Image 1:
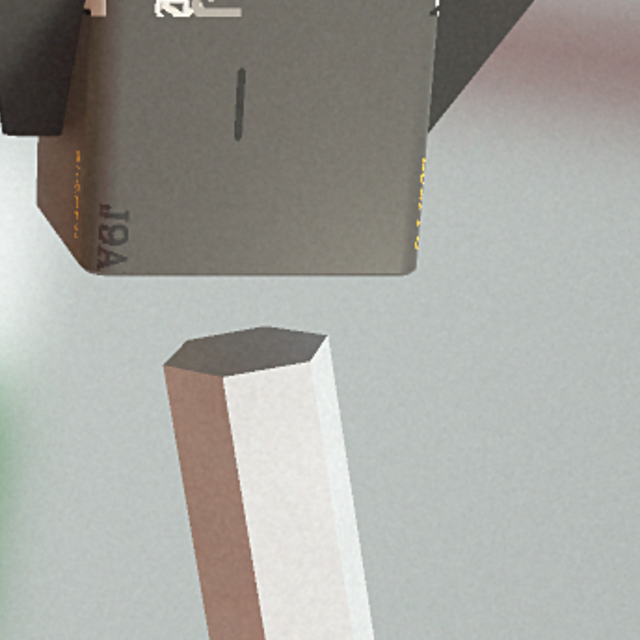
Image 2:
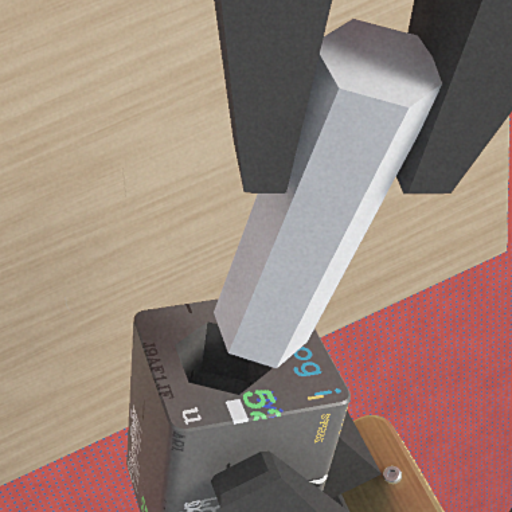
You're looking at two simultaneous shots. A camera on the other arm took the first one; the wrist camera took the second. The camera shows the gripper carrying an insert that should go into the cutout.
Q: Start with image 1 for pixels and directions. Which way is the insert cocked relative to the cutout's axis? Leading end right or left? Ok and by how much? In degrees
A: 11.6° left
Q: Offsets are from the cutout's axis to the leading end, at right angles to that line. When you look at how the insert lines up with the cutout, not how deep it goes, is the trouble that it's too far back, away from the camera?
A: No
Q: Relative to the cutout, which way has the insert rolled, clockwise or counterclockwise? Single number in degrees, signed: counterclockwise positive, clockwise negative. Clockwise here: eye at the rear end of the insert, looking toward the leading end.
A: 1.1
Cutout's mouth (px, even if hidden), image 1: [197, 229]
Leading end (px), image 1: [245, 350]
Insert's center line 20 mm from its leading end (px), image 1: [273, 525]
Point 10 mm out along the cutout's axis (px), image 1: [193, 317]
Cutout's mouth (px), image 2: [222, 356]
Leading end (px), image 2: [259, 326]
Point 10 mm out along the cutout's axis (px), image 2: [227, 321]
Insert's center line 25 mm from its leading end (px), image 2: [297, 243]
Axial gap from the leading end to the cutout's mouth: 12.3 mm
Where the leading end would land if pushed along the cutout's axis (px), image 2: [252, 370]
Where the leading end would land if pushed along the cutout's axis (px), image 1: [251, 238]
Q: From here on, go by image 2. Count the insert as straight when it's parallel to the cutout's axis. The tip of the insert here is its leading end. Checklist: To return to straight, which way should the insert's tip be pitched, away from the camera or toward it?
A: The tip should be pitched 8.5° toward the camera.
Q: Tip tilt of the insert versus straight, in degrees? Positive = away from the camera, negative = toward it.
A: +8.5°
